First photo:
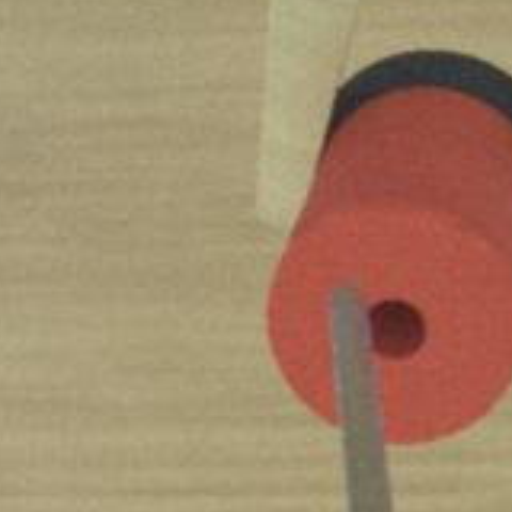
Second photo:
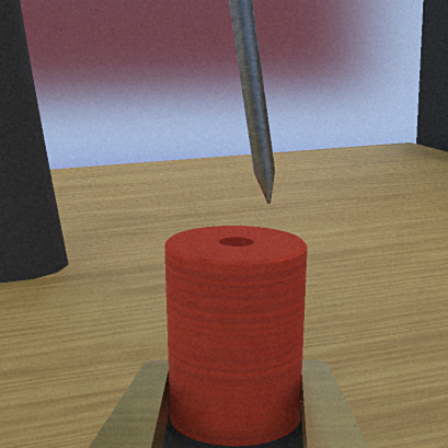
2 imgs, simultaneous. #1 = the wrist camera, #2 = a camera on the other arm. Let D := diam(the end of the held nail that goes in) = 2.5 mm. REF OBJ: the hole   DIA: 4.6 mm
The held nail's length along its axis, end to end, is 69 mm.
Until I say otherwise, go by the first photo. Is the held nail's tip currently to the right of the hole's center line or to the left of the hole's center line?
left
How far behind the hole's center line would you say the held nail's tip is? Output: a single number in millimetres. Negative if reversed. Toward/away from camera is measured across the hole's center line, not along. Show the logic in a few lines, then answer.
The first photo: leading end at (344, 282), hole at (394, 329)
The second photo: leading end at (269, 203), hole at (236, 241)
Let g be the gap along the axis, d the offset away from the first photo's camera, and s the offset to the right in the first photo
s ≈ -4.2 mm
In the first photo it looks -2.0 mm out along the axis: 0.42 g + 0.91 d + 0.03 s = -2.0
In the second photo it looks 4.6 mm out along the axis: 0.97 g + 0.25 d + 0.01 s = 4.6
Solving: g = 6.0 mm, d = -4.8 mm
Answer: -4.8
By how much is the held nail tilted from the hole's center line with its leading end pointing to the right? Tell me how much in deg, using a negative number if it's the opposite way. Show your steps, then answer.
Leading end at (344, 282)
30 mm back along its center line: (366, 475)
If it were straight, that would be at (275, 488)
The difference has a component of 83.9 px to the right
At about 17.71 px/mm, that's 83.9 / 17.71 = 4.7 mm
Its tail end leans asin(4.7 / 30) = 9° that way, so its leading end points to the left
Answer: -9
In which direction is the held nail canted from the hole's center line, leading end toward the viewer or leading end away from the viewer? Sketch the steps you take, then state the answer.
Leading end at (344, 282)
30 mm back along its center line: (366, 475)
If it were straight, that would be at (275, 488)
The difference has a component of 35.9 px toward the viewer
At about 15.52 px/mm, that's 35.9 / 15.52 = 2.3 mm
Its tail end leans asin(2.3 / 30) = 4° that way, so its leading end points away from the viewer
Answer: away
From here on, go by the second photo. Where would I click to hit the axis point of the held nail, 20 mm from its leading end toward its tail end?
(243, 23)
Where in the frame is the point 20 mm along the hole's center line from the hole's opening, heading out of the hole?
(237, 75)
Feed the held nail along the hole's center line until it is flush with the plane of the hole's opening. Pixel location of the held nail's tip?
(268, 252)
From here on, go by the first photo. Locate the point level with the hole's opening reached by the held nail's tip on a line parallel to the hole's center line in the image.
(356, 248)
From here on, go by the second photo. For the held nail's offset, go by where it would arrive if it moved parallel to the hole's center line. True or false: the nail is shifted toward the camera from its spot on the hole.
True
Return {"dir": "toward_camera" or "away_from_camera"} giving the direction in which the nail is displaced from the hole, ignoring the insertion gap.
{"dir": "toward_camera"}
